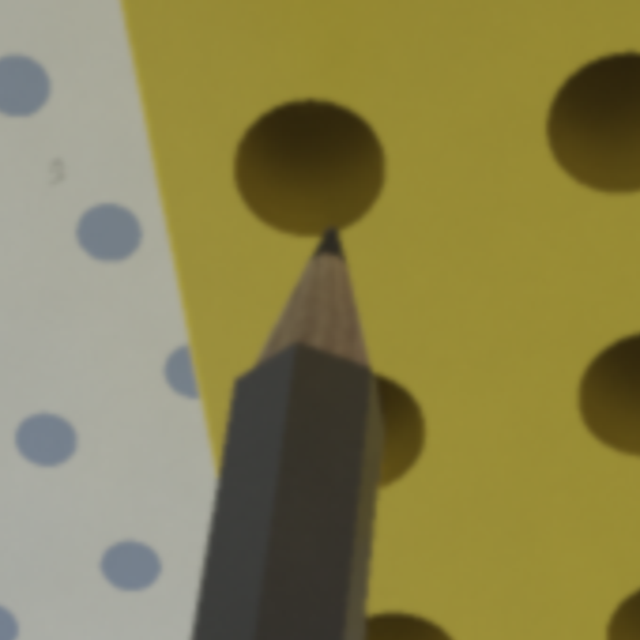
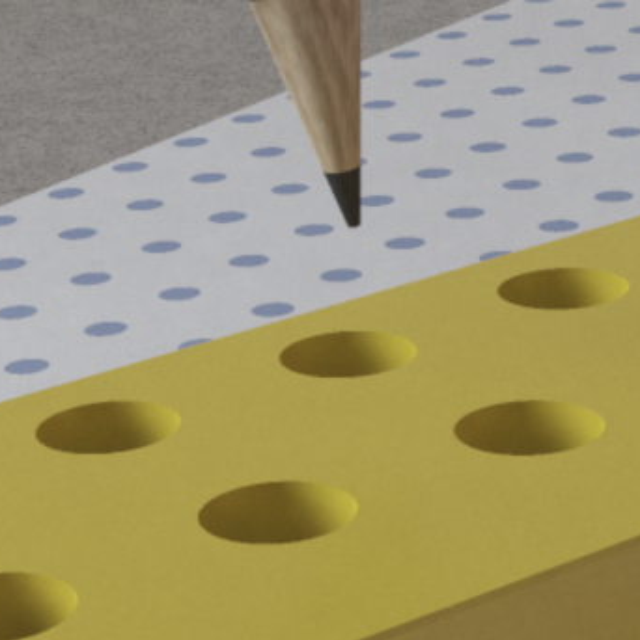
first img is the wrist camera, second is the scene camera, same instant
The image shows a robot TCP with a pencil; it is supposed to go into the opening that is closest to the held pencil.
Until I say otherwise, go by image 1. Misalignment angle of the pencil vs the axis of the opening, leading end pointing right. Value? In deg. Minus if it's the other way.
4
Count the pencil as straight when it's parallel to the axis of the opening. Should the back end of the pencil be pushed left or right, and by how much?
Right, 4°
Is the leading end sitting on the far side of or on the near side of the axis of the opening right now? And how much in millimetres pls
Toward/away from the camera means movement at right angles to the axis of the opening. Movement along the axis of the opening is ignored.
0 mm
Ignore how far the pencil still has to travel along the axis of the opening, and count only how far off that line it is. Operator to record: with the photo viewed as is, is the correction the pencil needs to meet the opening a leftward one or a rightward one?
Leftward
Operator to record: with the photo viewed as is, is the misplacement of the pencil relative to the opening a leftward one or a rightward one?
Rightward
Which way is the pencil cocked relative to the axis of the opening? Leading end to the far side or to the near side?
Near side
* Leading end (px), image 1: [332, 233]
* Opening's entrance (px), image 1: [309, 169]
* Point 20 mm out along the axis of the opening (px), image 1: [307, 295]
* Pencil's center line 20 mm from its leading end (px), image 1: [309, 403]
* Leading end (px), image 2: [354, 225]
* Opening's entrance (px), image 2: [347, 353]
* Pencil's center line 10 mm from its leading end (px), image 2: [329, 108]
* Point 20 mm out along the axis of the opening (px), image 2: [333, 120]
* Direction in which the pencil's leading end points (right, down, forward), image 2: [0.21, 0.90, 0.38]
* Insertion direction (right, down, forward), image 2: [0.07, 0.91, 0.40]
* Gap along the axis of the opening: 11 mm
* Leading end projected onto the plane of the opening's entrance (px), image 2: [362, 358]
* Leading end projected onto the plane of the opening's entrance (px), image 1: [332, 163]
